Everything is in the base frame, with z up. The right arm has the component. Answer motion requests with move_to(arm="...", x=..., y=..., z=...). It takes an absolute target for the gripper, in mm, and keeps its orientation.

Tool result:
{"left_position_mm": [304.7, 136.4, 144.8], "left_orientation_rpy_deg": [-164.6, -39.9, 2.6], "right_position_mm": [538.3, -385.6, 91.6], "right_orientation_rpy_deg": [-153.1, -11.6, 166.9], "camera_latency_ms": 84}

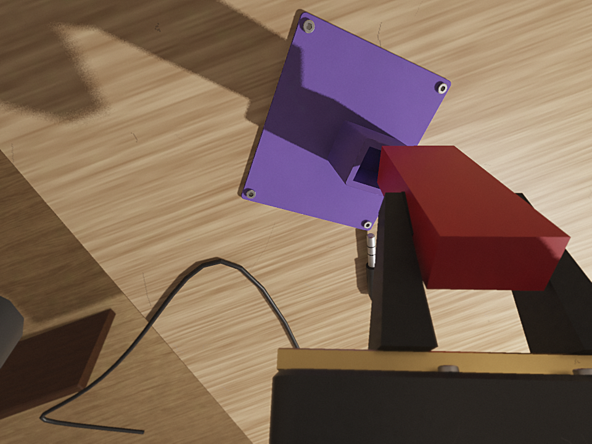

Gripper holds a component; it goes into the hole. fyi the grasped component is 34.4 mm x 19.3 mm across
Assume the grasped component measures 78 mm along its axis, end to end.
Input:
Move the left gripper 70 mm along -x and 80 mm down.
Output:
move_to(arm="left", x=234.7, y=136.4, z=64.8)
